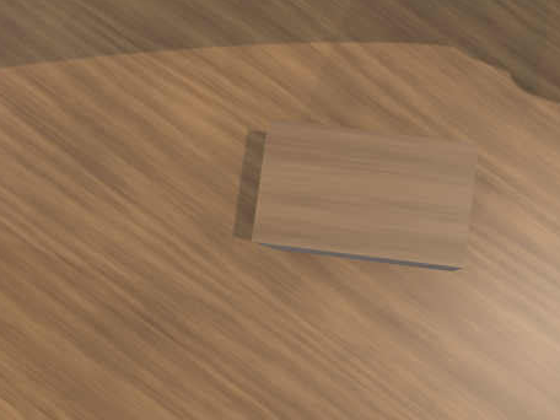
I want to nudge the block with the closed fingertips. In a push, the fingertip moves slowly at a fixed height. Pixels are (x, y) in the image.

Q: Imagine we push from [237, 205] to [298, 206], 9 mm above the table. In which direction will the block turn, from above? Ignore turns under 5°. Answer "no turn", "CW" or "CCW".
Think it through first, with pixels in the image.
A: In the image, it goes mostly right.
The center of mass is at [367, 201]. Projected to the push's height, it's at [369, 207].
The push's line passes through the center of mass.
Pushing right, through the center of mass, slides it with almost no turn.
Answer: no turn
